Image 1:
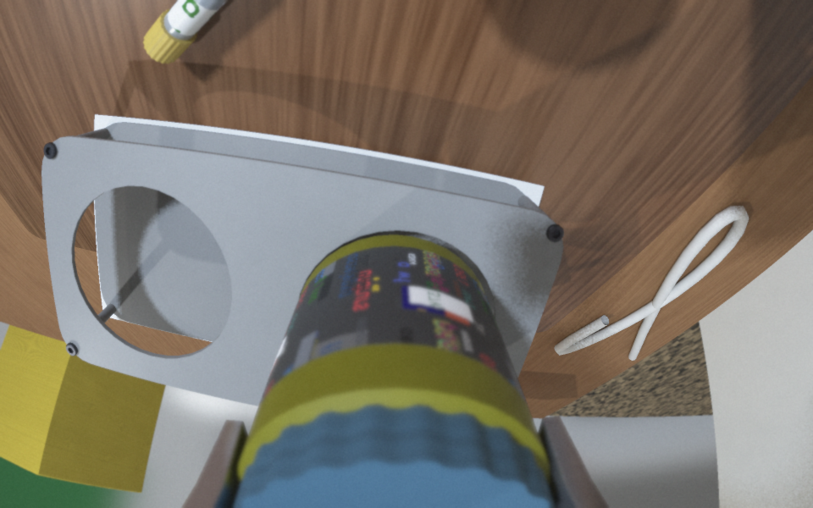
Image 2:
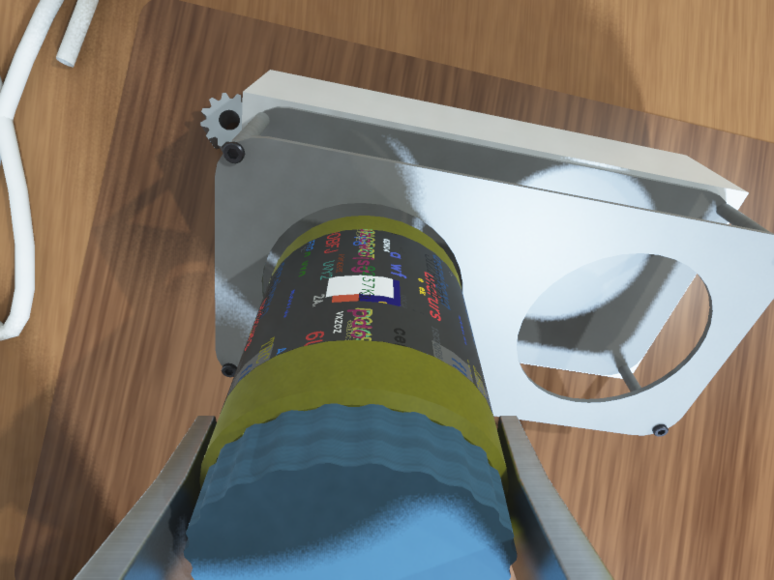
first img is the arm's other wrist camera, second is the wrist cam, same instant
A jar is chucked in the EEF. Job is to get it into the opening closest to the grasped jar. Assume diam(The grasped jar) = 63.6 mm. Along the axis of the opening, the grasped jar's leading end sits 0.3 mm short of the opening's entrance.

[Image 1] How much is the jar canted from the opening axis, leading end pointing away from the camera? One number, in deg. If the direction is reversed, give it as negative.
0
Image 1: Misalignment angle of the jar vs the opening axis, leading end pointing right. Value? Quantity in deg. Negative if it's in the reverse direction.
0
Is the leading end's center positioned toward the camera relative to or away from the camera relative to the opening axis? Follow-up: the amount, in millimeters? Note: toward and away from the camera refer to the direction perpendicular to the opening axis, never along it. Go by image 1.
1 mm toward
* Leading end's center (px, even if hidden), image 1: (393, 323)
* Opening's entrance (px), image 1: (396, 325)
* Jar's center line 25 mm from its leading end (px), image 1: (393, 367)
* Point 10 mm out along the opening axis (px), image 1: (396, 342)
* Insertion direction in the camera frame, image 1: [-0.02, -0.38, 0.93]
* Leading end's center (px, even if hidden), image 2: (366, 299)
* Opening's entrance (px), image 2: (362, 296)
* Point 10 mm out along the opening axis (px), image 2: (361, 313)
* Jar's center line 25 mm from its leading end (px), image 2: (363, 348)
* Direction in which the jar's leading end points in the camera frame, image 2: [-0.01, -0.55, 0.84]
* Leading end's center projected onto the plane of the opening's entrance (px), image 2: (366, 299)
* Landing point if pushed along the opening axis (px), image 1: (393, 322)
